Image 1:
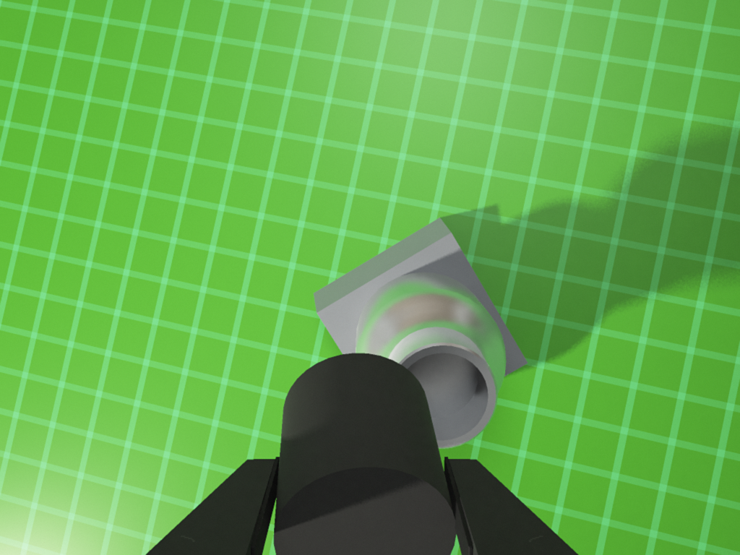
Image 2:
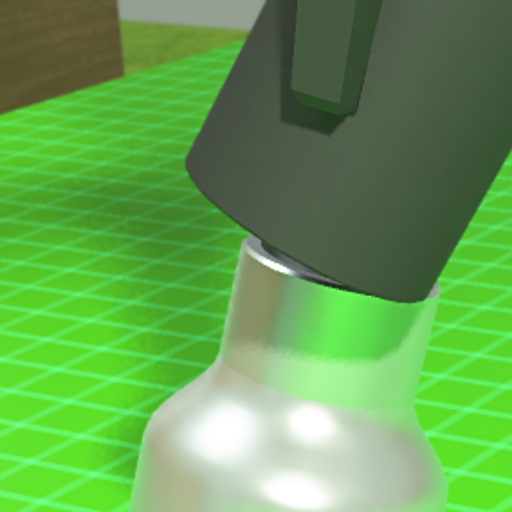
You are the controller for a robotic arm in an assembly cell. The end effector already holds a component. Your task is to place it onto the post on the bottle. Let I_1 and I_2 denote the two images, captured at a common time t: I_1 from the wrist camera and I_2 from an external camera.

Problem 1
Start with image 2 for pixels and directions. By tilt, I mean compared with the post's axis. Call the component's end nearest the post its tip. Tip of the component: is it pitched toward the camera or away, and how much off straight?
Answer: Away, 2°
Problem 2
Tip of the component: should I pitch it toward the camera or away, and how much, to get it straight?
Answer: Toward, 2°
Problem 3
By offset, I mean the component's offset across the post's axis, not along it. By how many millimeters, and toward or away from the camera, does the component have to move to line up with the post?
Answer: 16.1 mm away from the camera.
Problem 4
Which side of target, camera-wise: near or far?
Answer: Near.
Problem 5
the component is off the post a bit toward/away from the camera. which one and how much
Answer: toward, 16.1 mm
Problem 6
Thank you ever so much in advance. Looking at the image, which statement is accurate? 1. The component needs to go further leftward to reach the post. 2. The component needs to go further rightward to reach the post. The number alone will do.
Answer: 2
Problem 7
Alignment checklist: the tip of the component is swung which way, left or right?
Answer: left
